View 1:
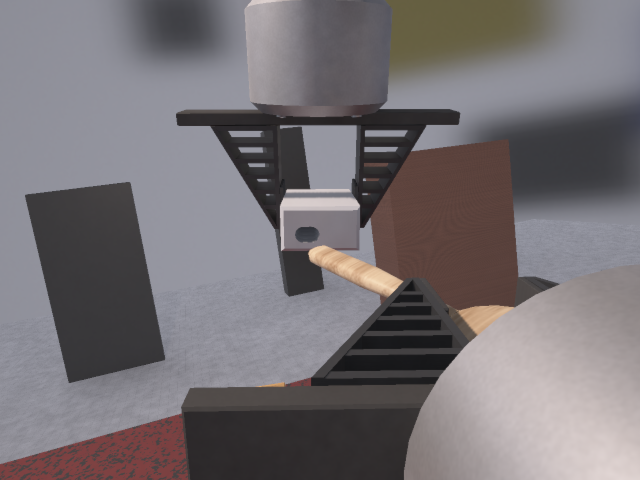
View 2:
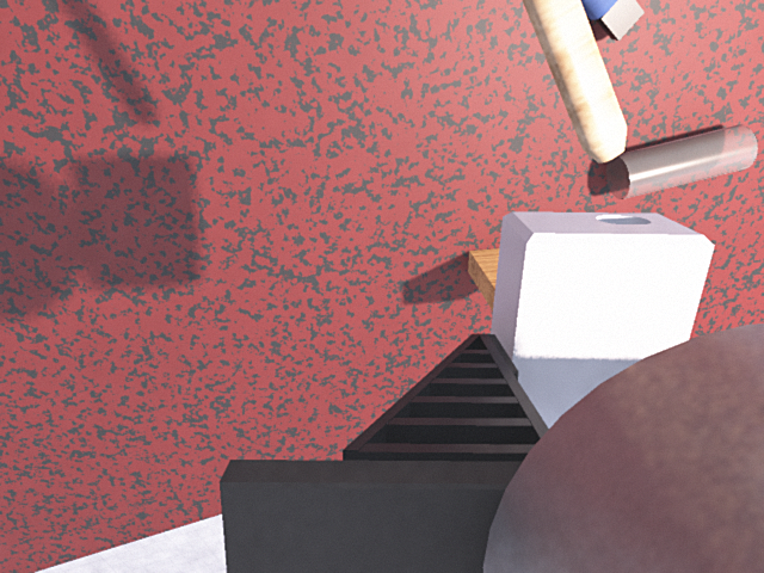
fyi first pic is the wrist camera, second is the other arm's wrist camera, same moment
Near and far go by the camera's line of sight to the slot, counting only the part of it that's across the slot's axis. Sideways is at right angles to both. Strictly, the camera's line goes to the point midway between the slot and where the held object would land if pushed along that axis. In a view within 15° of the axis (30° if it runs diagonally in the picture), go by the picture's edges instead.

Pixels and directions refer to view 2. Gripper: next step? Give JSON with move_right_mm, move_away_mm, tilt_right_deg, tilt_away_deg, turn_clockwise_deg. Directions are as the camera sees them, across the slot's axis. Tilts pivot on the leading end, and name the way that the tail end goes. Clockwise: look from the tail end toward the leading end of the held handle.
{"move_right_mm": 4.7, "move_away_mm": -2.7, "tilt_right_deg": 27, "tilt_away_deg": 14, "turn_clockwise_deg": 16}

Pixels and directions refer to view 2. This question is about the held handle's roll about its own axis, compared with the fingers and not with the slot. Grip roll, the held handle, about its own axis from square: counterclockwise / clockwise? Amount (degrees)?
Counterclockwise, 16 degrees
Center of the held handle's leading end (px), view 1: [314, 252]
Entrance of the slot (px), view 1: [307, 234]
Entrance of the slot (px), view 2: [623, 220]
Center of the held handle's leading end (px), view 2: [611, 155]
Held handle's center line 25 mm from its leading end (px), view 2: [566, 40]
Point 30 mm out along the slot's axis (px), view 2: [654, 64]
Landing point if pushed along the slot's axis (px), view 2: [600, 214]
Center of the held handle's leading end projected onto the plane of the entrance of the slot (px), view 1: [314, 244]
